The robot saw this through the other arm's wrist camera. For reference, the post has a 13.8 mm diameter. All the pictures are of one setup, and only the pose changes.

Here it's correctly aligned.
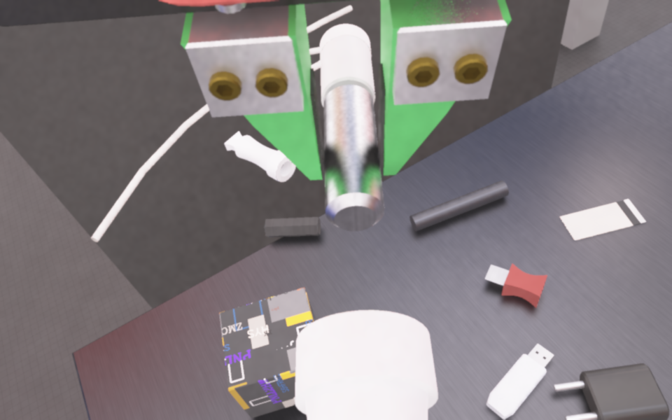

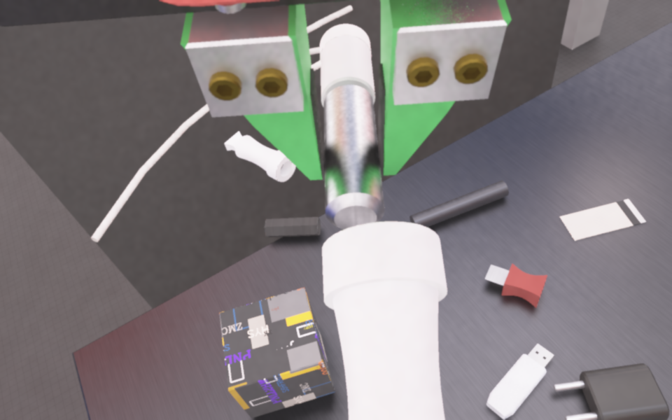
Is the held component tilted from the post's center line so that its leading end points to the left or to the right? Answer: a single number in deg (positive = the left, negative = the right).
0
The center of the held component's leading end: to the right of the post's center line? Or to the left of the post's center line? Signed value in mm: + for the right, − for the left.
5
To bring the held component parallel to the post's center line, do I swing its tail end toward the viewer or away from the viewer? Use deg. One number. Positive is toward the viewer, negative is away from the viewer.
12
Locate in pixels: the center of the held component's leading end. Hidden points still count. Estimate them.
(380, 246)
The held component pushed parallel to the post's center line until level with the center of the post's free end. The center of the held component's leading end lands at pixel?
(377, 217)
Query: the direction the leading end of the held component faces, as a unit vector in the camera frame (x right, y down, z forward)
[-0.05, -0.90, 0.44]

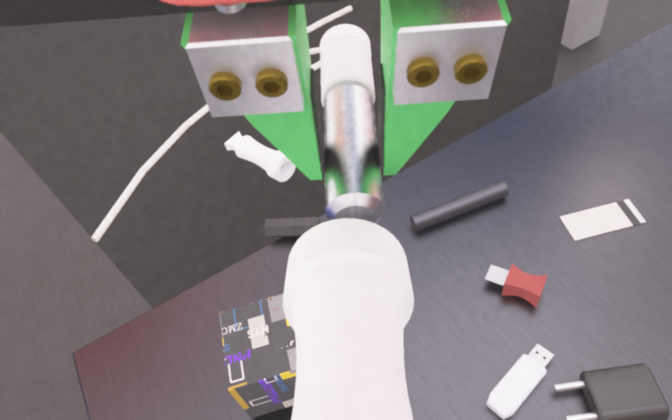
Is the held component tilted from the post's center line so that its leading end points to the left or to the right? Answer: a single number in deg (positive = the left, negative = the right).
0
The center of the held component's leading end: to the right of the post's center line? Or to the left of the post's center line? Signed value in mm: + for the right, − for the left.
-2
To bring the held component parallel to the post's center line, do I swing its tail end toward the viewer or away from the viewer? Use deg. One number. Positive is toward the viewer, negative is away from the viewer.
-21
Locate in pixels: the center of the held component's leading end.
(347, 268)
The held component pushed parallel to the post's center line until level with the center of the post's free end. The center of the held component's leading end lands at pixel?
(345, 221)
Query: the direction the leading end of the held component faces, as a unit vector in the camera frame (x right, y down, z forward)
[0.00, -0.51, 0.86]

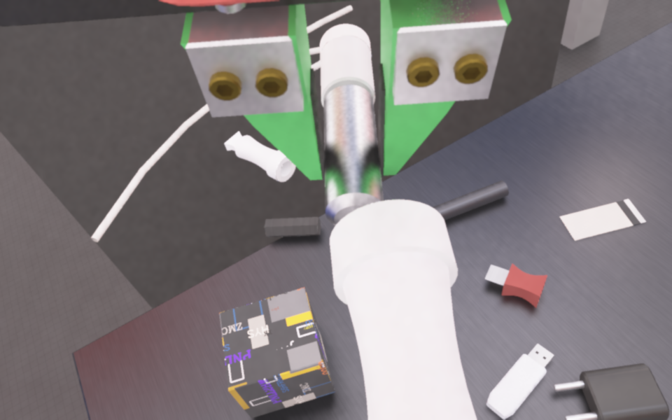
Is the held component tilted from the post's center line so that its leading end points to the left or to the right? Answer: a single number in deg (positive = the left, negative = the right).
4
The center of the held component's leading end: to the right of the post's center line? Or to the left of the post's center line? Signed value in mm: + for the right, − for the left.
7
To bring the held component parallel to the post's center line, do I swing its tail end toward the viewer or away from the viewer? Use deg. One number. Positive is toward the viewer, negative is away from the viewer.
0
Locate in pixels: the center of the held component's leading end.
(387, 236)
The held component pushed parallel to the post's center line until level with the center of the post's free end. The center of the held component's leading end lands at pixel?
(385, 216)
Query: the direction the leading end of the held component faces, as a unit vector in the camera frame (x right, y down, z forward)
[-0.09, -0.78, 0.62]

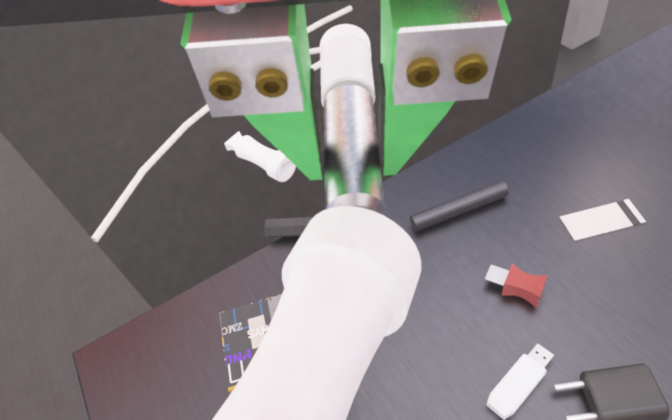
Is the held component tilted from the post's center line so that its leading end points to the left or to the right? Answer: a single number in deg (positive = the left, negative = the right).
-21
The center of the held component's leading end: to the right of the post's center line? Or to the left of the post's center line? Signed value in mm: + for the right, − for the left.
1
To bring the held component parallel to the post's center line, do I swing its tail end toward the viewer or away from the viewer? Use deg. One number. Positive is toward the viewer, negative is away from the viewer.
-14
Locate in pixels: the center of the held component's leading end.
(361, 254)
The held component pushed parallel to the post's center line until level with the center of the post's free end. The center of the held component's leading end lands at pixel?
(358, 209)
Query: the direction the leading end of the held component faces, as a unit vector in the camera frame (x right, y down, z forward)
[0.34, -0.61, 0.72]

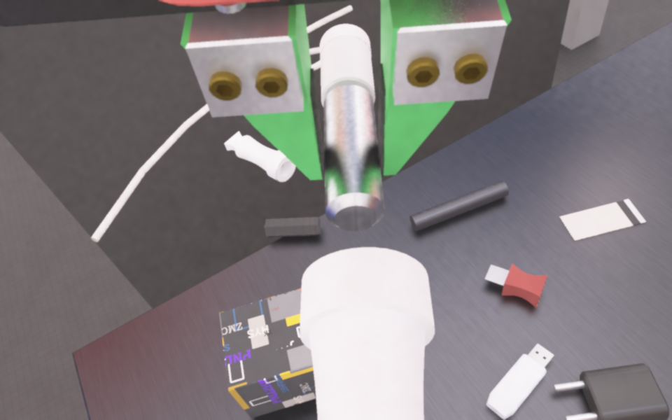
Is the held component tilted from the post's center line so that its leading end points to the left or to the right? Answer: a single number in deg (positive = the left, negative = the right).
-1
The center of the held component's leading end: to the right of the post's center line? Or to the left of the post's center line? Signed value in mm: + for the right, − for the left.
1
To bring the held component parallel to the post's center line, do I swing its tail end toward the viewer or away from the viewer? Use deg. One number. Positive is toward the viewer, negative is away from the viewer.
0
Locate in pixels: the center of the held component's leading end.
(364, 281)
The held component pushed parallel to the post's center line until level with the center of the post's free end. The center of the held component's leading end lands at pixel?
(360, 213)
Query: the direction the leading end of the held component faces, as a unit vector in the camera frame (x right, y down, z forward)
[0.00, -0.79, 0.61]
